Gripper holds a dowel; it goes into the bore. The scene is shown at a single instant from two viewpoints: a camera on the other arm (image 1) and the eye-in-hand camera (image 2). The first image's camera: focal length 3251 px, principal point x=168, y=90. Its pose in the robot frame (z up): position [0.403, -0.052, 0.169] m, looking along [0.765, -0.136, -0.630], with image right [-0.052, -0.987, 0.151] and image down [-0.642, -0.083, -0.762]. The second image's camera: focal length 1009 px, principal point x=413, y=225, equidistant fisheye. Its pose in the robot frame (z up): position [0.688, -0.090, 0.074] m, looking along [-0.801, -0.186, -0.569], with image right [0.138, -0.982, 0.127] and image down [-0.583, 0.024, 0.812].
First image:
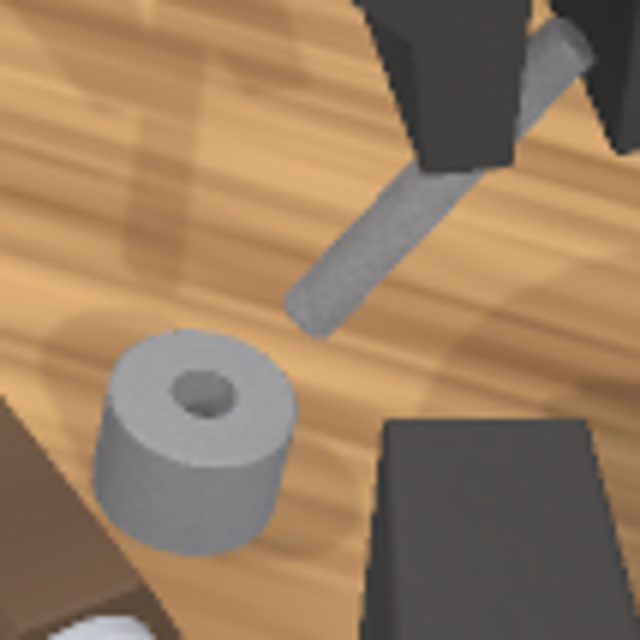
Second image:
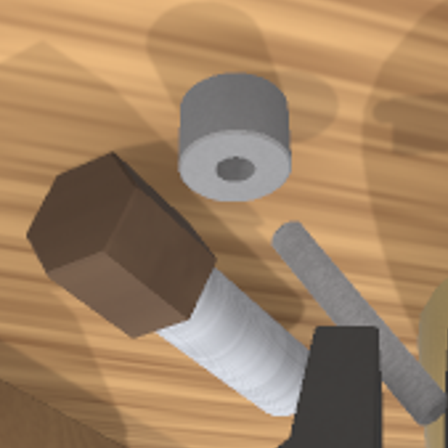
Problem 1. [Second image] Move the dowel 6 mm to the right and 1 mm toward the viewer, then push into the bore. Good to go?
Not yet. That move goes the wrong way. Swing the dowel's tail end 29.3° to the left and 4.3° away from the viewer, pivoting on its tip. Shift the dowel 6 mm to the left and 1 mm toward the viewer. Then push it straight in.

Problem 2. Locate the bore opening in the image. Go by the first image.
x=204, y=393

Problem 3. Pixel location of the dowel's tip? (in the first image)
x=304, y=317

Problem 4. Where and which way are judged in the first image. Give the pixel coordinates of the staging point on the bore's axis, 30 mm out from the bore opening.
x=269, y=103

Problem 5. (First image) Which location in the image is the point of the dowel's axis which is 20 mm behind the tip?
x=472, y=142

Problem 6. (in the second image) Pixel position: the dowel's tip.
x=285, y=233

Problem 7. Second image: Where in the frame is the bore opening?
x=235, y=169

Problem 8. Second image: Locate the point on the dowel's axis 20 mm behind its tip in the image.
x=376, y=343

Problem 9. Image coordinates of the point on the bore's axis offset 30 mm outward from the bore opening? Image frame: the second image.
x=242, y=372

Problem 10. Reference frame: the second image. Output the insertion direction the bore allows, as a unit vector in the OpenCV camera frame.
[-0.13, -0.81, 0.57]

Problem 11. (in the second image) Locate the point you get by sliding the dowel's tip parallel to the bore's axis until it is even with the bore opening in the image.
x=281, y=173

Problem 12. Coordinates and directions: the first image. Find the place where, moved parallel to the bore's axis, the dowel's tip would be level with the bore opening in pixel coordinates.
x=282, y=407
